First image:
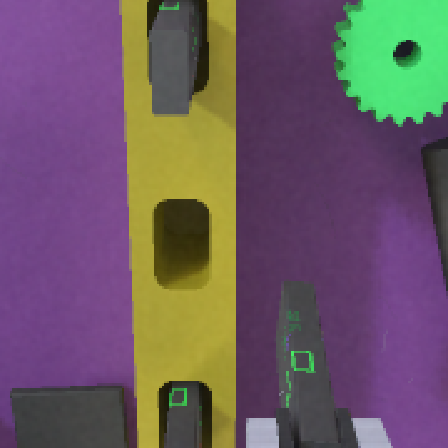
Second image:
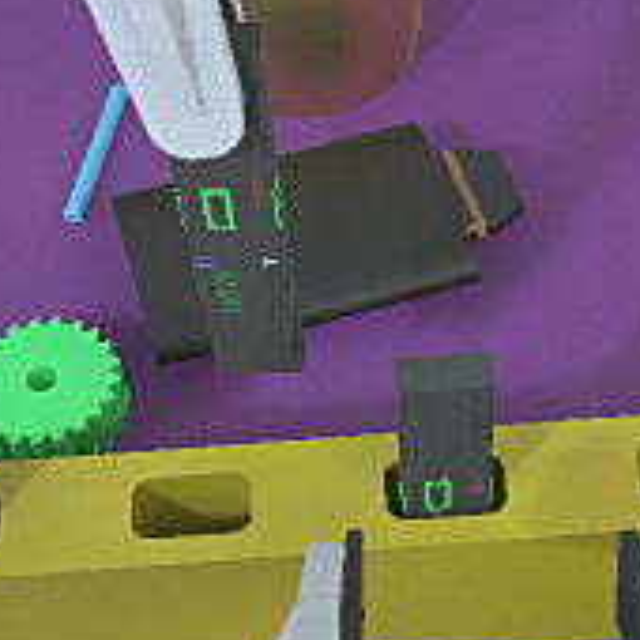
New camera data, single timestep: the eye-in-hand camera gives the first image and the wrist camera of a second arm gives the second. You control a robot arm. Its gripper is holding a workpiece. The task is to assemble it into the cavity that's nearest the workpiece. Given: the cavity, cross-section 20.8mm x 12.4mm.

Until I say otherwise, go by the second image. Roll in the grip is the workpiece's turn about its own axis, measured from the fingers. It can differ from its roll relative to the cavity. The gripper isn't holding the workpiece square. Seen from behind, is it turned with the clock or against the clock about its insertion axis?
It's turned with the clock.

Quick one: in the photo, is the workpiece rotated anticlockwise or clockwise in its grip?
It's rotated clockwise in its grip.

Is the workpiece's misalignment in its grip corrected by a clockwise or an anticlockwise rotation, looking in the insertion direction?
Anticlockwise

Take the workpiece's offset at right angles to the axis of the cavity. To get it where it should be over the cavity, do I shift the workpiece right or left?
left

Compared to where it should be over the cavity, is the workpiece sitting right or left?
right

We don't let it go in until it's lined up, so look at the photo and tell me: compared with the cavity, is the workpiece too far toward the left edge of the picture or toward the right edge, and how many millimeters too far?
Toward the right edge, 17.4 mm

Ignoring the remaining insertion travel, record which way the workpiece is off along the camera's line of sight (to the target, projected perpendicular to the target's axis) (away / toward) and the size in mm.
Away, 21.6 mm

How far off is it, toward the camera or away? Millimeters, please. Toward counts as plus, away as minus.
-21.6 mm

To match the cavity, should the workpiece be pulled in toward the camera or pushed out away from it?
Pulled in

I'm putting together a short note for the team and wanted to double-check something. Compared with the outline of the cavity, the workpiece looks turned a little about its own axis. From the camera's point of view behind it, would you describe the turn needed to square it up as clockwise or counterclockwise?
Counterclockwise

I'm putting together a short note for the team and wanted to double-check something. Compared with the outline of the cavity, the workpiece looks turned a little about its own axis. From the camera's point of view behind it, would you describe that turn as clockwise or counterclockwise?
Clockwise

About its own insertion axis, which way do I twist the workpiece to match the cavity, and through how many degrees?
Counterclockwise, through 6 degrees.
